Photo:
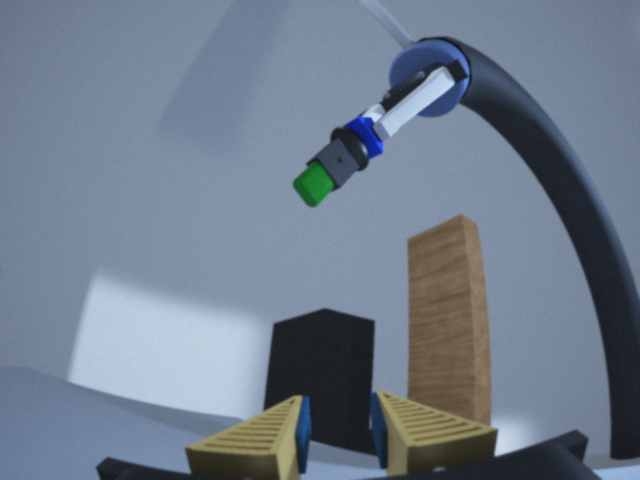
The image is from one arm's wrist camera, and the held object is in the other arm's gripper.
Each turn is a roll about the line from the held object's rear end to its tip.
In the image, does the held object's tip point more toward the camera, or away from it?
toward
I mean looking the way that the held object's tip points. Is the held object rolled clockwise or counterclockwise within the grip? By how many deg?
0°
